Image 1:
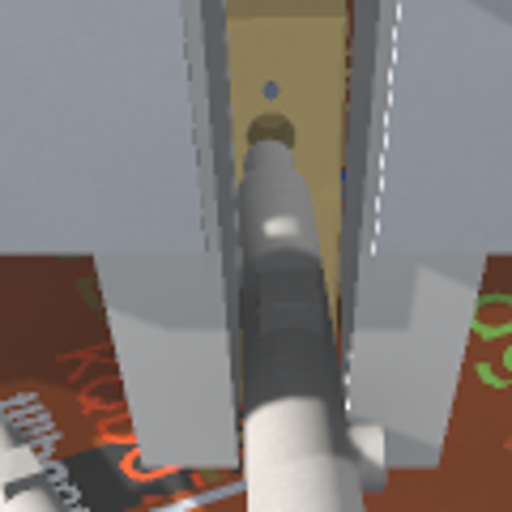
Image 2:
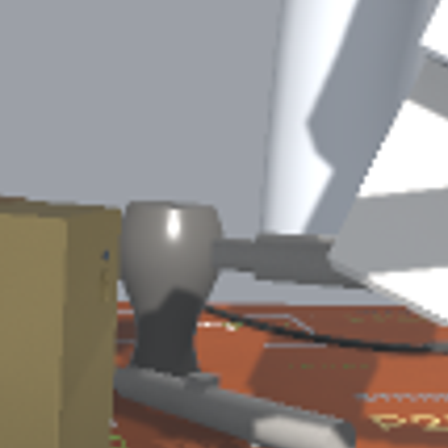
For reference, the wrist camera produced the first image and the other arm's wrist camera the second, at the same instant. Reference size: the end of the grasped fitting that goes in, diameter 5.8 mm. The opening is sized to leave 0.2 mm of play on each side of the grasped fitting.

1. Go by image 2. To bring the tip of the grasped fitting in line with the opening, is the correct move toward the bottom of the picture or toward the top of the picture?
down
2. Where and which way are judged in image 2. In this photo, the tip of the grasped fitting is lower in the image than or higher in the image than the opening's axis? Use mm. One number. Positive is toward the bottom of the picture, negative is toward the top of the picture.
-8
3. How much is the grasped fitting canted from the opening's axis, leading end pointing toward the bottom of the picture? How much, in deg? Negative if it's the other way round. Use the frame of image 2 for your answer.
1
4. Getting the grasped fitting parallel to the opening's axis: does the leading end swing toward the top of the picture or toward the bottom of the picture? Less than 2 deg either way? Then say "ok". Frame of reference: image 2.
ok
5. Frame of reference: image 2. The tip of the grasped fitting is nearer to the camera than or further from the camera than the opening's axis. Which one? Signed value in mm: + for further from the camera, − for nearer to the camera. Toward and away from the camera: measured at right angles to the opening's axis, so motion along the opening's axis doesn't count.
-2
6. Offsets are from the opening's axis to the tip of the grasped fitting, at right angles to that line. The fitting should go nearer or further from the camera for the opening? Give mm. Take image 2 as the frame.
Further, 2 mm.
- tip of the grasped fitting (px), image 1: (268, 163)
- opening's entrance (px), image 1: (271, 137)
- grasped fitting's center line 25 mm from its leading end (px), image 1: (282, 290)
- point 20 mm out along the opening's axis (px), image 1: (274, 225)
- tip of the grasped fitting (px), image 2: (213, 253)
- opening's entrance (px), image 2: (103, 288)
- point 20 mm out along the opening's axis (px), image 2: (209, 297)
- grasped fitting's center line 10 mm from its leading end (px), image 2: (268, 257)
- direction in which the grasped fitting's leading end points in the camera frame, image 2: [-0.99, -0.07, 0.12]
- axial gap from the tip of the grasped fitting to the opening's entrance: 20 mm
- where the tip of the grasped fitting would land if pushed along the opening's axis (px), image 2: (104, 244)
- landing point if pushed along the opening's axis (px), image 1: (266, 73)
